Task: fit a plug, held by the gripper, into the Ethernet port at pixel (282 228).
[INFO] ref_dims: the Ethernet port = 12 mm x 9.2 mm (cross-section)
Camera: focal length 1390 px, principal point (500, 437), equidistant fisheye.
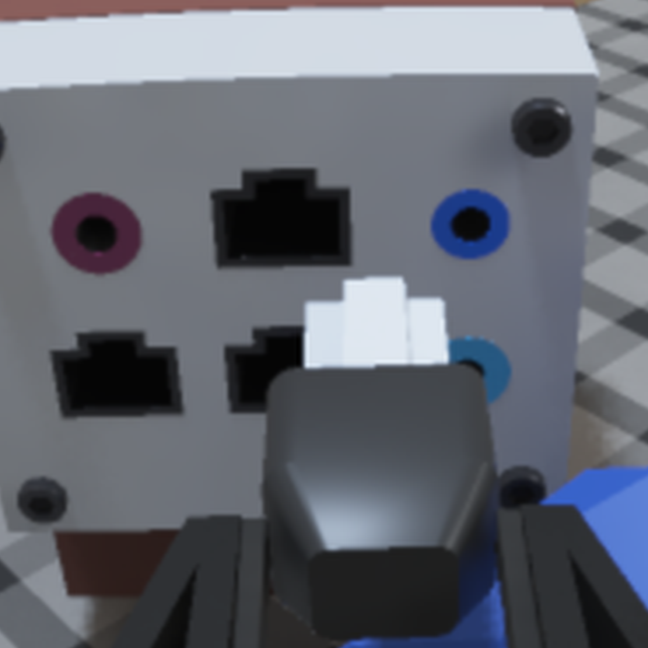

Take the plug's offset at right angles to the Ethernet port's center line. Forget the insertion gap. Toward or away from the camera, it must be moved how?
Away from the camera

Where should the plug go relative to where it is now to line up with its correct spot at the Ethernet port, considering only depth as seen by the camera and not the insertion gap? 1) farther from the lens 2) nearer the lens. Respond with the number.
1

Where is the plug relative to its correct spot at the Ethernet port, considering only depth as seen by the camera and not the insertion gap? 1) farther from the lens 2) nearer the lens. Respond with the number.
2

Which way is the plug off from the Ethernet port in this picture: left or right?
right

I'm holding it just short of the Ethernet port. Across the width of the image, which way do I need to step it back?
To the left.

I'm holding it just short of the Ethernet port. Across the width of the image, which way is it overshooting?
To the right.
